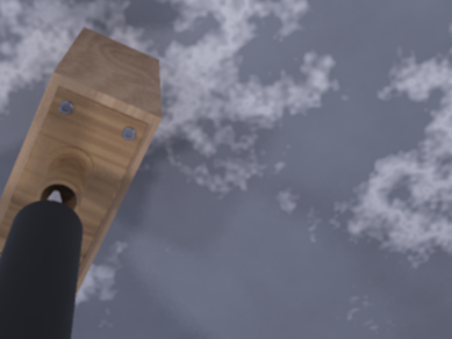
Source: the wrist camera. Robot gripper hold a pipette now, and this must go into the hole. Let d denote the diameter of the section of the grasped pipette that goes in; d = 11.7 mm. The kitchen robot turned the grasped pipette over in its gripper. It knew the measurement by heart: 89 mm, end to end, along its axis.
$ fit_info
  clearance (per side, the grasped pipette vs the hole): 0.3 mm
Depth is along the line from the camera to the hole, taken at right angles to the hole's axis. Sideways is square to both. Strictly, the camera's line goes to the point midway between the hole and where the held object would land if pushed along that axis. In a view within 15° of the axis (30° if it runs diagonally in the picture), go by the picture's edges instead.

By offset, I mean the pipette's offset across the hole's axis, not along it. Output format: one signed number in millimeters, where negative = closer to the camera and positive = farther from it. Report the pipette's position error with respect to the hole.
-4.1
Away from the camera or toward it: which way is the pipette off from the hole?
toward
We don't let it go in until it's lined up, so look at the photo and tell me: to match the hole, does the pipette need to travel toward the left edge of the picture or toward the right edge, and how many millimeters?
Toward the right edge, 1.5 mm
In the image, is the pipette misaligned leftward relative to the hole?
Yes
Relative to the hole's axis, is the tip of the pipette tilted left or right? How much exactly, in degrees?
Left, 3 degrees
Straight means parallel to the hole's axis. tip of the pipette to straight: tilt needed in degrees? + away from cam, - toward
-2°
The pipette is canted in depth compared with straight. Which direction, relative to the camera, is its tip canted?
Away from the camera
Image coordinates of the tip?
(56, 194)
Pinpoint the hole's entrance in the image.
(58, 200)
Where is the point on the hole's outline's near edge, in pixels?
(64, 184)
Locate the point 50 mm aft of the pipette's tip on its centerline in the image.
(33, 292)
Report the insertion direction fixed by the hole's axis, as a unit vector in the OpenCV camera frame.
[-0.02, -0.29, 0.96]
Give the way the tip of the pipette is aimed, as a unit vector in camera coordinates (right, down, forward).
[-0.08, -0.28, 0.96]
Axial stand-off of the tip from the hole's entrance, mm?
3.8 mm
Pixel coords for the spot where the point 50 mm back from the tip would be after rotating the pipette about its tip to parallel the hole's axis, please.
(20, 293)
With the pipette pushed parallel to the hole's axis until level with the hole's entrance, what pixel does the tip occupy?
(57, 188)
